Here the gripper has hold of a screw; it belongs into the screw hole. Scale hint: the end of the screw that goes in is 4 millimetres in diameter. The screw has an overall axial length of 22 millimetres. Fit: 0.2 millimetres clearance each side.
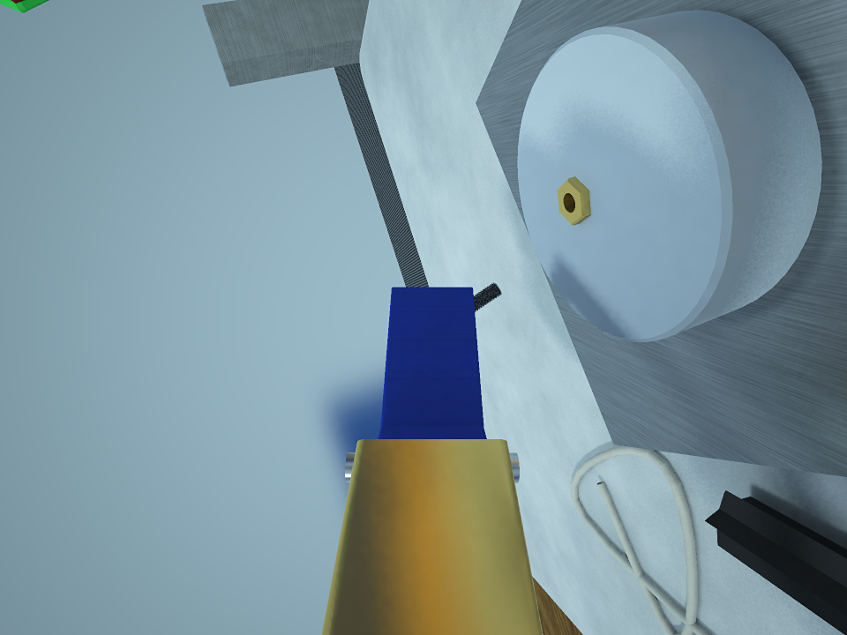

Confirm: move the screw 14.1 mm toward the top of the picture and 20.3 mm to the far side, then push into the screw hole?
Not yet. That move goes the wrong way. Tilt the screw's back end 15° toward the top of the picture and 7° to the near side, pivoting on its tip. Shift the screw 14.1 mm toward the top of the picture and 20.3 mm to the near side. Then push it straight in.
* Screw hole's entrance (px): (569, 203)
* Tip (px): (497, 288)
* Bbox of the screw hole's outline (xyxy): [563, 193, 575, 212]
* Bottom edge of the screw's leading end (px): (501, 294)
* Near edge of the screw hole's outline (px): (574, 200)
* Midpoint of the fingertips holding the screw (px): (432, 318)
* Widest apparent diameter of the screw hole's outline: 20 px
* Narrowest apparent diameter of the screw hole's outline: 11 px
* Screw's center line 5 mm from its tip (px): (481, 299)
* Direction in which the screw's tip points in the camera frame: [0.83, -0.55, 0.09]
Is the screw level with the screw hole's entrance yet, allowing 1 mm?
No
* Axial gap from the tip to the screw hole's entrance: 13.6 mm
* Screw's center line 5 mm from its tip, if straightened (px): (480, 294)
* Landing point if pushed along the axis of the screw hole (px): (543, 273)
